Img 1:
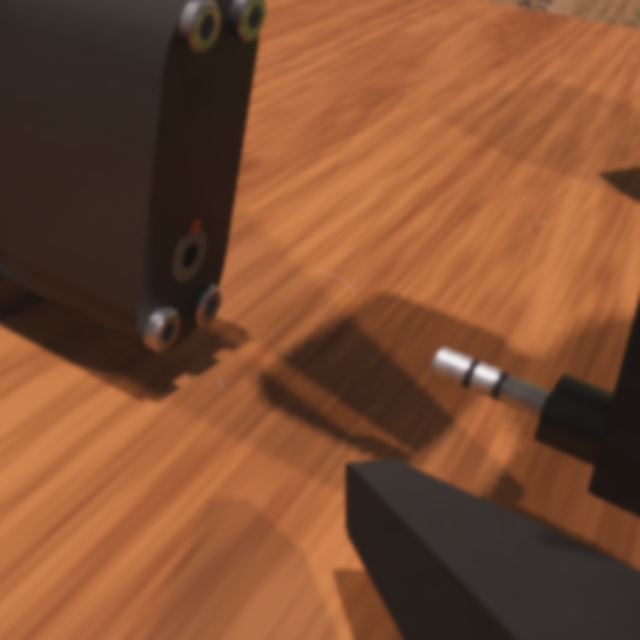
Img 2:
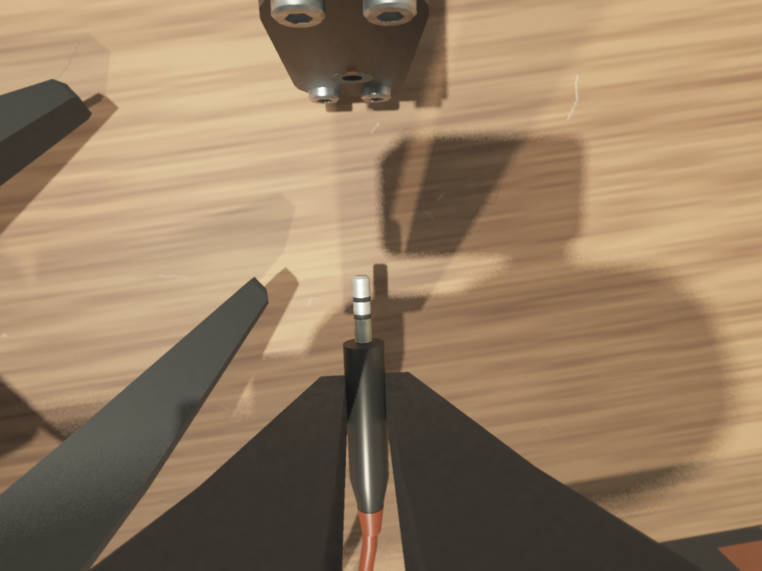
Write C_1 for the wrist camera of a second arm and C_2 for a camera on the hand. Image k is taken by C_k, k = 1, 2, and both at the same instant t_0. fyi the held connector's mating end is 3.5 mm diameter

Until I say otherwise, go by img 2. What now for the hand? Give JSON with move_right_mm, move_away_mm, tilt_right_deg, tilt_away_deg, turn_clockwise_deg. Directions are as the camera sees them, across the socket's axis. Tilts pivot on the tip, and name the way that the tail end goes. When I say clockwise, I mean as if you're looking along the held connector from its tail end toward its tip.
{"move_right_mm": 0.0, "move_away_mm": 0.1, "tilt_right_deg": 0, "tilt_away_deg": 0, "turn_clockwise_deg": 0}
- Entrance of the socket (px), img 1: [190, 255]
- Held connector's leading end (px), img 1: [435, 359]
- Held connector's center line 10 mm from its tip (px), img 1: [515, 392]
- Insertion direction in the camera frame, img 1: [-0.78, -0.36, 0.51]
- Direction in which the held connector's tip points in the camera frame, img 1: [-0.78, -0.36, 0.52]
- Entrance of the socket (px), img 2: [352, 78]
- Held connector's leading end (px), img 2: [360, 275]
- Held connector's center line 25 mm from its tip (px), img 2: [365, 394]
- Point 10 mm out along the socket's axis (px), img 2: [354, 133]
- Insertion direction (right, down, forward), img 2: [-0.04, -0.99, -0.17]
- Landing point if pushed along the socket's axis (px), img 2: [352, 77]
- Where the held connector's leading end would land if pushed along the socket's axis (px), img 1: [190, 255]
